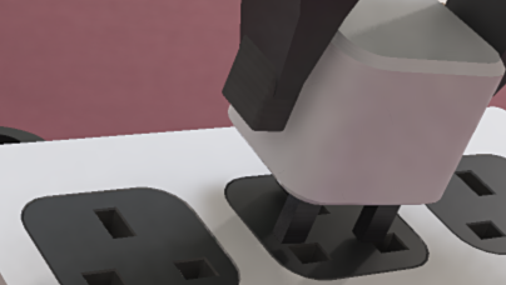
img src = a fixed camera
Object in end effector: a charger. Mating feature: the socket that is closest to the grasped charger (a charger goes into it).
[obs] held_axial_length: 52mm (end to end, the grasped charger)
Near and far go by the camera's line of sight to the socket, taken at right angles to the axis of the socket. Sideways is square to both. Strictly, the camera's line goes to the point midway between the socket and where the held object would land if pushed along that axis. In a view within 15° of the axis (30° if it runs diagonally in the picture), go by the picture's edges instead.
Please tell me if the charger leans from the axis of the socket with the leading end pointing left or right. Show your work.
Leading end at (306, 212)
50 mm back along its center line: (391, 25)
If it were straight, that would be at (379, 26)
The difference has a component of 11.3 px right
At about 4.84 px/mm, that's 11.3 / 4.84 = 2.3 mm
Its rear end leans asin(2.3 / 50) = 3° that way, so its leading end points left
Final answer: left

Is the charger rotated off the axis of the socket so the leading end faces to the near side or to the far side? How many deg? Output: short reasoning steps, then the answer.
If it were straight, the charger would be seen about 58° from end-on
It's seen about 61° from end-on
Its rear end leans 61 - 58 = 3° to the far side, so its leading end points to the near side
Final answer: near side, 3 deg

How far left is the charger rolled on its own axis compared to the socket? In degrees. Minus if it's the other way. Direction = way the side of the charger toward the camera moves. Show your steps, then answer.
Across its leading end, its midline runs from (255, 212) to (355, 212)
Matched to the socket, that would run from (257, 214) to (353, 210)
So it's rolled about 3° left
Final answer: 3

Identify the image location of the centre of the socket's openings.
(326, 221)

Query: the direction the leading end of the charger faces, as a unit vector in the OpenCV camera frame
[-0.28, 0.85, 0.45]

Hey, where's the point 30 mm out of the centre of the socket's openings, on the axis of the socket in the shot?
(369, 113)

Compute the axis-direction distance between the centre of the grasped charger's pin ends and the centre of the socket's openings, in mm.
1.1 mm

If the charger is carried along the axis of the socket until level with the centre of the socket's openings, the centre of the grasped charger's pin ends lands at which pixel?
(304, 216)
